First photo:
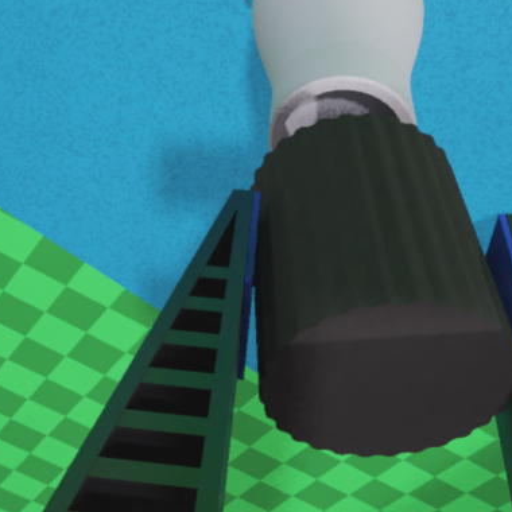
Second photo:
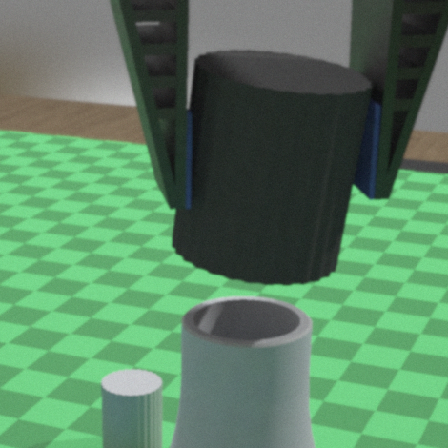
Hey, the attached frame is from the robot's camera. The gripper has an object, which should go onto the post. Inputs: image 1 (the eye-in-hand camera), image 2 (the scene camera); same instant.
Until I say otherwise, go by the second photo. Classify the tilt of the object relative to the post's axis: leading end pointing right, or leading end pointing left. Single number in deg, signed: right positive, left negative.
-7
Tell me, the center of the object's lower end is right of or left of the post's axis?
Right
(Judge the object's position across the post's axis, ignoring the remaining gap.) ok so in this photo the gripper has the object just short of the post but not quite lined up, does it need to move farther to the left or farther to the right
farther to the left
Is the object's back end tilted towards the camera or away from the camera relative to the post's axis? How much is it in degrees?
Towards, 2°
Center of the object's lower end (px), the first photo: (350, 194)
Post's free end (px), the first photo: (342, 141)
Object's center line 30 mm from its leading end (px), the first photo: (388, 383)
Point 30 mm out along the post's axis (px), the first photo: (348, 285)
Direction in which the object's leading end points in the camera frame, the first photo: [-0.01, -0.61, 0.79]
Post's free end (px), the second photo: (246, 318)
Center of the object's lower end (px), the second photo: (253, 252)
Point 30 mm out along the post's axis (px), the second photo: (251, 147)
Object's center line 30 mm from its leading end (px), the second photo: (282, 74)
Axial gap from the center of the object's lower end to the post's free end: 12 mm
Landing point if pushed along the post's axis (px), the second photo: (251, 319)
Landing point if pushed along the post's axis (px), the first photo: (347, 143)
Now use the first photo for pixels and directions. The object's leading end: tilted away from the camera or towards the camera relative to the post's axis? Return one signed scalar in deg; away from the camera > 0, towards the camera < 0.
-4
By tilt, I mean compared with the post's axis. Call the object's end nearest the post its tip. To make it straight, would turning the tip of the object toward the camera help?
No
